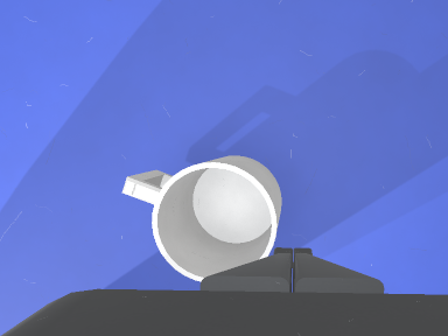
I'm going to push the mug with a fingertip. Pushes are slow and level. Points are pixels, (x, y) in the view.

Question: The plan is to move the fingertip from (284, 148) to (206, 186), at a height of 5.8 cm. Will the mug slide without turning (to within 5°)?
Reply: No
